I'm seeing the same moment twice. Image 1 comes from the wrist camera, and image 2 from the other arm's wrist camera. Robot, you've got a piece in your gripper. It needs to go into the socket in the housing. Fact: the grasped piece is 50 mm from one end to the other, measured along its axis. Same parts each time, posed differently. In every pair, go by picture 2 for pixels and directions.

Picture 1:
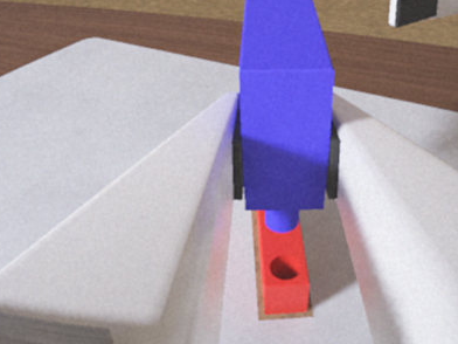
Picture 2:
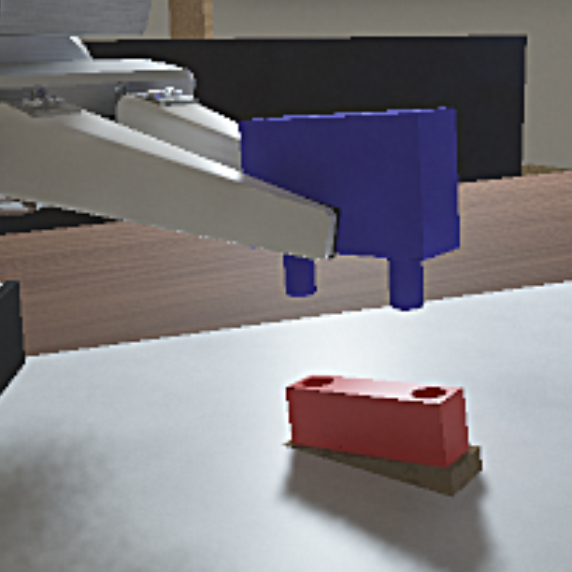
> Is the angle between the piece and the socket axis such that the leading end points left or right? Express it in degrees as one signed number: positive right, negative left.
-3.2
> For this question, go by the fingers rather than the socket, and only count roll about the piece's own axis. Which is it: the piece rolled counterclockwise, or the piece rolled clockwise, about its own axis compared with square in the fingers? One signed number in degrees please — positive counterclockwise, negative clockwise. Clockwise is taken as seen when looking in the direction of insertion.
0.0
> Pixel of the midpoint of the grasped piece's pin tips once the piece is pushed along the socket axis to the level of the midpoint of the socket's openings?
(361, 385)

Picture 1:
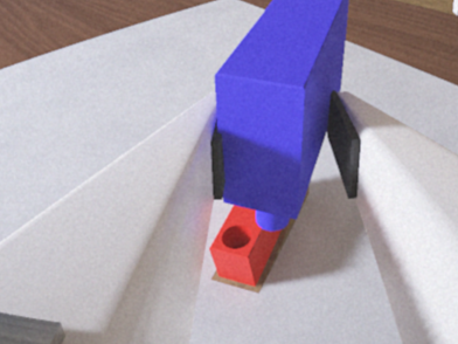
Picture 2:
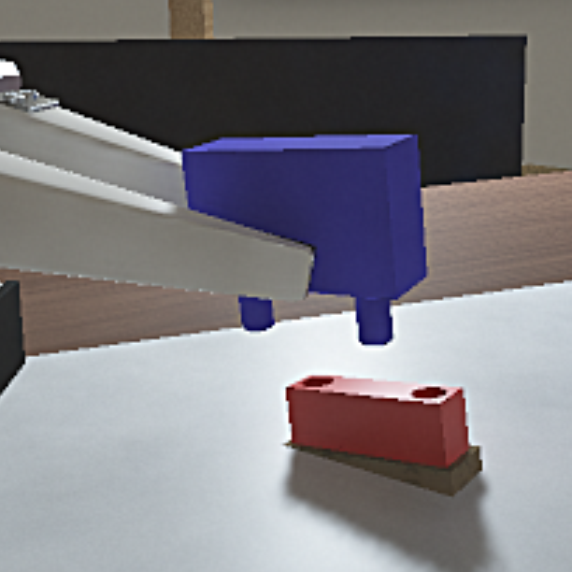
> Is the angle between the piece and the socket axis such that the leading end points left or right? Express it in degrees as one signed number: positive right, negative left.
-0.8
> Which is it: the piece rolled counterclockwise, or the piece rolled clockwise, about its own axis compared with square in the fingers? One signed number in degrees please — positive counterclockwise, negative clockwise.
-17.6
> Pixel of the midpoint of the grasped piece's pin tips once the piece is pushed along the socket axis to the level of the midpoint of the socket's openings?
(323, 403)

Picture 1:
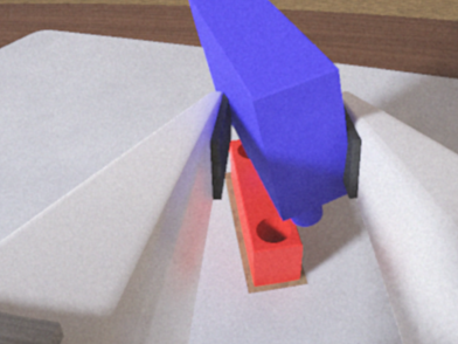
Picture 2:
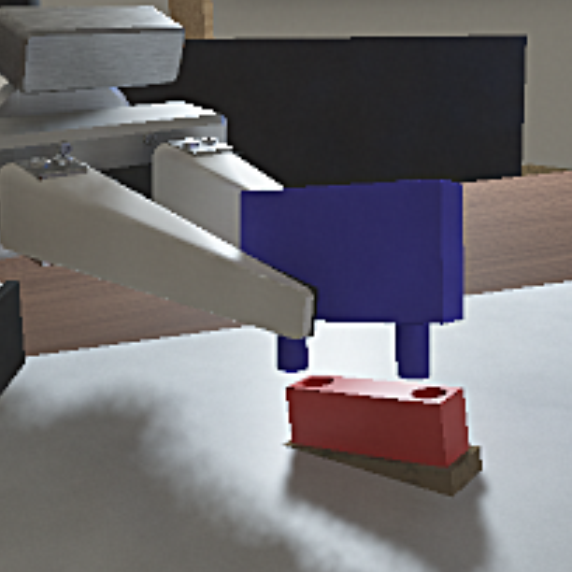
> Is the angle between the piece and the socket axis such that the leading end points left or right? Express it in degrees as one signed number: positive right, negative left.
-5.7
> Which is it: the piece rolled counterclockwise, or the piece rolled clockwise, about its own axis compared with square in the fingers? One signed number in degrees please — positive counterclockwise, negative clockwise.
19.8
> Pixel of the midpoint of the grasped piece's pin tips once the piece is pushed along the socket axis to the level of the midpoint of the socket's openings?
(353, 393)

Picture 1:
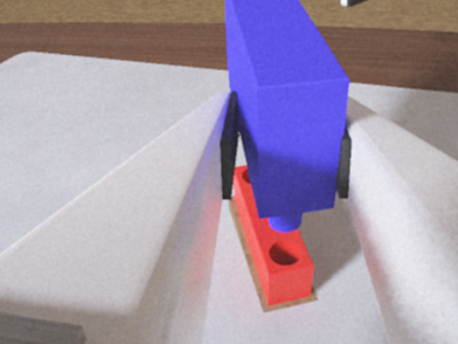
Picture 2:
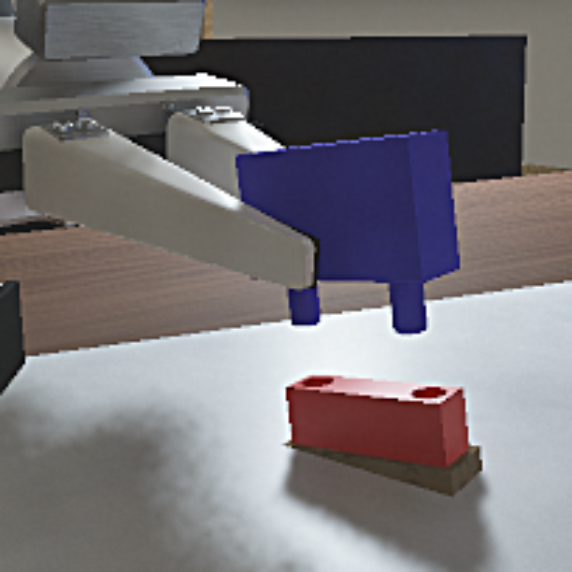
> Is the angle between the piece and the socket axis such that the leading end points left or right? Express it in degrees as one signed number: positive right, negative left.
0.2
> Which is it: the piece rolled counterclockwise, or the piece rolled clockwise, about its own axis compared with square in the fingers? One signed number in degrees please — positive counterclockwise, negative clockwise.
9.9
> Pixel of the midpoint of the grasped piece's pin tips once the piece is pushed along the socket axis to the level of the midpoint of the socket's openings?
(363, 386)
